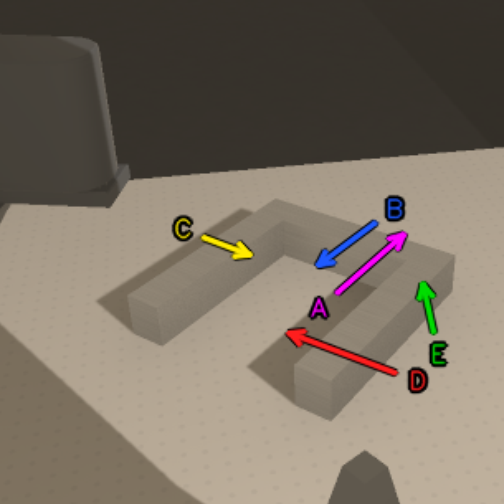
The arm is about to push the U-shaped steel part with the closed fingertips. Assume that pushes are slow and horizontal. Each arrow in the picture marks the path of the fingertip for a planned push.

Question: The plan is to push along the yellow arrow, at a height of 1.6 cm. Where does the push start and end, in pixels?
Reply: From [204, 237] to [249, 254]

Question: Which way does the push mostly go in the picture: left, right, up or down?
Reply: right

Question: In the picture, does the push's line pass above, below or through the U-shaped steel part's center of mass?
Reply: Through it

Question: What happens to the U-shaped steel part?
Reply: It slides along with almost no turn.
